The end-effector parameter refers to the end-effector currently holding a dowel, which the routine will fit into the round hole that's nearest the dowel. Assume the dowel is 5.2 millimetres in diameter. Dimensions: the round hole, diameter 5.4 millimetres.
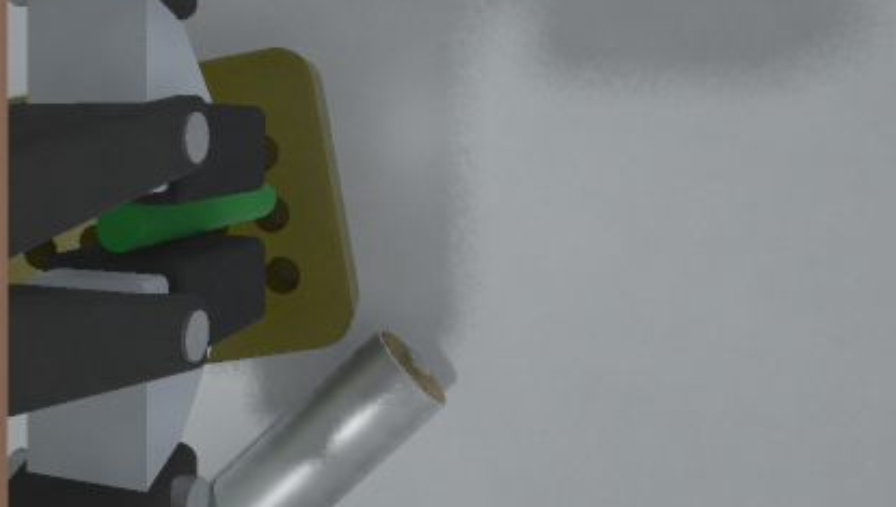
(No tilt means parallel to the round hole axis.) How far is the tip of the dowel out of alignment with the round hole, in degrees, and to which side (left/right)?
12 degrees, right
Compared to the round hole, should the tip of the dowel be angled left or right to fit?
Left.
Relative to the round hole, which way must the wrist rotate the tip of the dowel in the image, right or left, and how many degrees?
Left, 12 degrees
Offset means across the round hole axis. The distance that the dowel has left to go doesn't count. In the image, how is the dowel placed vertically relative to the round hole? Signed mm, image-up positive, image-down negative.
+3 mm
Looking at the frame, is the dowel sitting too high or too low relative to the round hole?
Too high
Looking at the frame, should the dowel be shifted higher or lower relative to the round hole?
Lower
